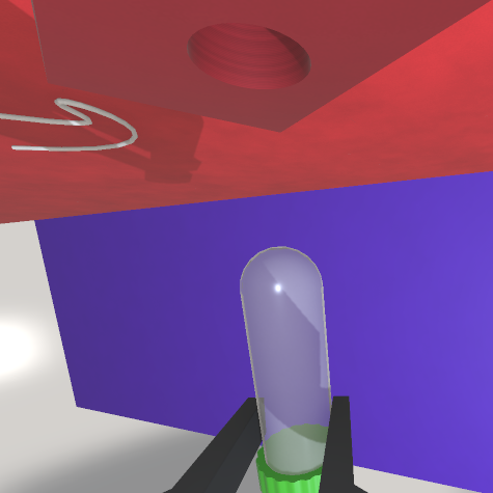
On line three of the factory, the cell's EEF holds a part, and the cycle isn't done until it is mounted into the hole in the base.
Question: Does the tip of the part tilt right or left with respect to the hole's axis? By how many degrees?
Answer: left, 1.4°
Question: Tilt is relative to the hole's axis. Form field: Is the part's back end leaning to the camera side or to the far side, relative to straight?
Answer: The back end leans 5.3° to the far side.
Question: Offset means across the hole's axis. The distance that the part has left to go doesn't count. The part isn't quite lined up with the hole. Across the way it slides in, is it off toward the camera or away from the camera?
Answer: away
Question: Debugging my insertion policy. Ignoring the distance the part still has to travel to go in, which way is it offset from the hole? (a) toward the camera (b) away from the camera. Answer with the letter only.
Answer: b
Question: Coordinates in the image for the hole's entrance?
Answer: (252,61)
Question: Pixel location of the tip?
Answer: (278,247)
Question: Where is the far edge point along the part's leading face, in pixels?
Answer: (278,246)
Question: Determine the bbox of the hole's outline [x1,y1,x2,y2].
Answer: [187, 22, 310, 89]
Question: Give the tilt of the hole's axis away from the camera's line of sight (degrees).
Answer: 64.3°
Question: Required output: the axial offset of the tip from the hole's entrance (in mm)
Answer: 41.6 mm
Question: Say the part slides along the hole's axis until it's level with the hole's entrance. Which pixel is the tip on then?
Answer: (265,96)
